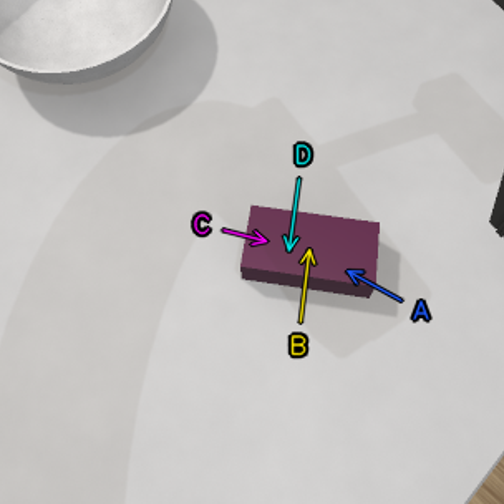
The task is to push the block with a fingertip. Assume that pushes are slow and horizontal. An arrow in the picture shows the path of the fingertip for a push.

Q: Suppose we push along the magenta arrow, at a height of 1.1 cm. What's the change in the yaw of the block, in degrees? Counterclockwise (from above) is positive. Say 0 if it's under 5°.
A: 0
